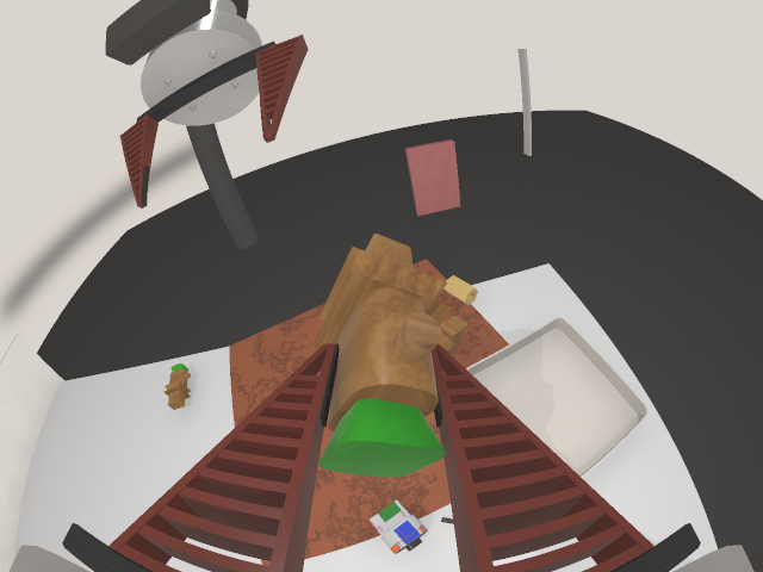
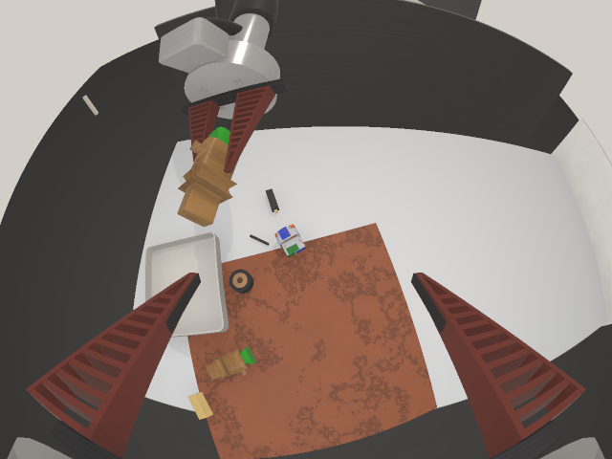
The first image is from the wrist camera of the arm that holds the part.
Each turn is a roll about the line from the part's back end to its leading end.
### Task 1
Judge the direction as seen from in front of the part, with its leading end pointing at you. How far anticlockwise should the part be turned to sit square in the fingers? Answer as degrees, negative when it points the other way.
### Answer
-25
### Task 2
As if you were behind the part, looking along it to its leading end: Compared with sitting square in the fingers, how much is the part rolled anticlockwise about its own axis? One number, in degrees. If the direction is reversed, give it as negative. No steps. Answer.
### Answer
-25
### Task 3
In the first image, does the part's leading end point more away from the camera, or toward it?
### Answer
away
